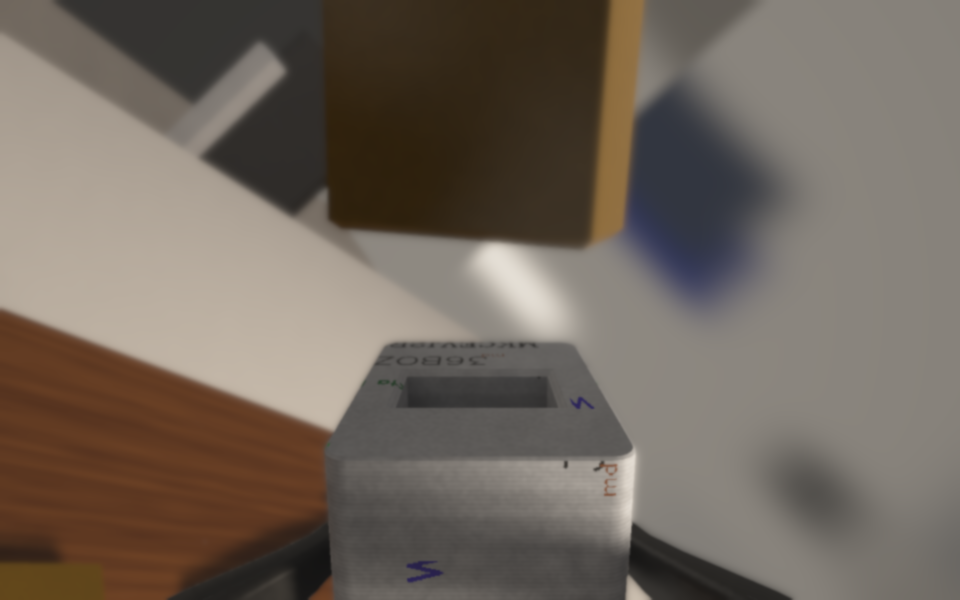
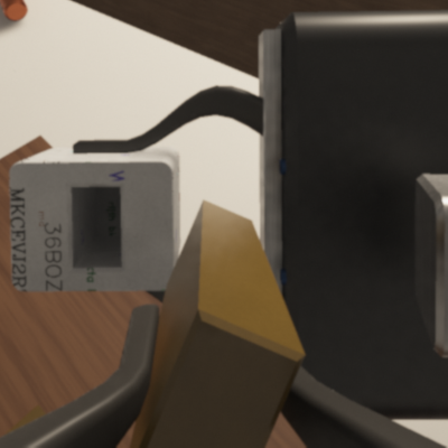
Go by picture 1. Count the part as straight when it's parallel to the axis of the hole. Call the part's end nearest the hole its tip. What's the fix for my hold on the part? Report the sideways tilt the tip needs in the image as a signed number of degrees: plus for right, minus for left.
2°
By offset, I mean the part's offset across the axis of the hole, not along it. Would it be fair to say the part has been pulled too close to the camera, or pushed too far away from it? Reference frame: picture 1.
pulled
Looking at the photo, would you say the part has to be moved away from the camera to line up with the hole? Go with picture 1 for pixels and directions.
Yes
